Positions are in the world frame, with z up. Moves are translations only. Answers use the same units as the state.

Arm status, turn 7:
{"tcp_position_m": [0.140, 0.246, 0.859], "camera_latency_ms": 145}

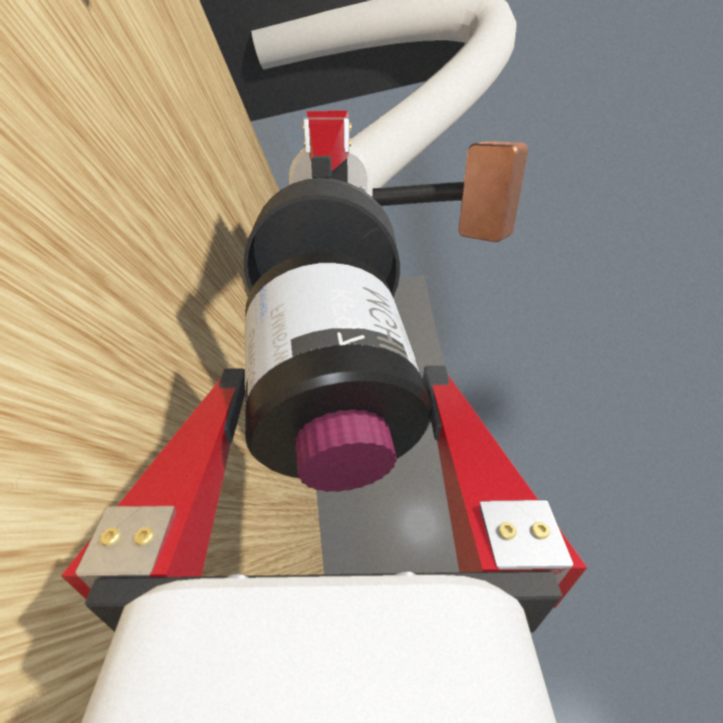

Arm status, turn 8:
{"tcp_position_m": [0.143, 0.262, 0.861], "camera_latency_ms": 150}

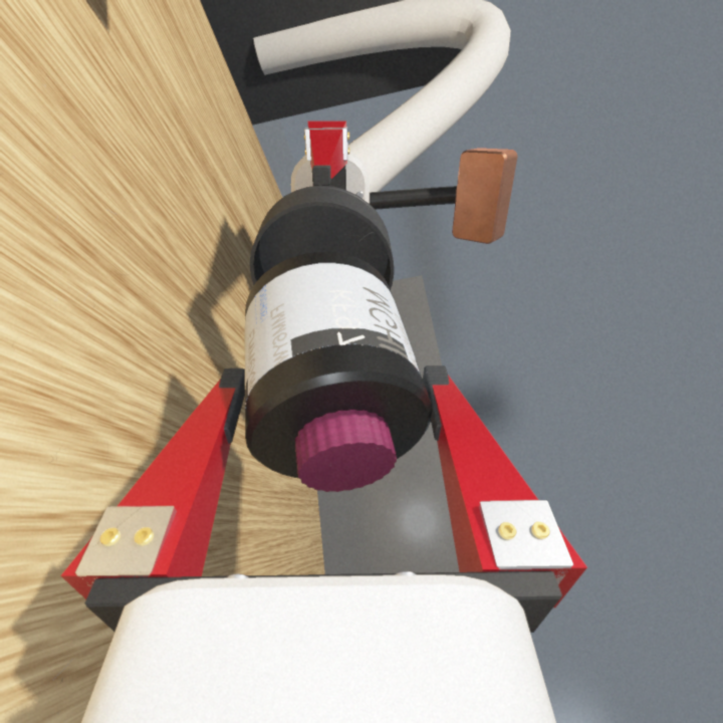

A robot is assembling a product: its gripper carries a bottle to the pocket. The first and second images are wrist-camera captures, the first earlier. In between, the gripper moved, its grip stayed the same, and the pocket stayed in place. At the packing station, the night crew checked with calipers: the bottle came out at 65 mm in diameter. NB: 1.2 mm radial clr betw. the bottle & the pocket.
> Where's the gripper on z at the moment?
0.861

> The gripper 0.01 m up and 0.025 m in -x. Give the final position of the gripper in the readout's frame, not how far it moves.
[0.118, 0.262, 0.871]

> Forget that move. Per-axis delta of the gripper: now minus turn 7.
[0.003, 0.016, 0.002]
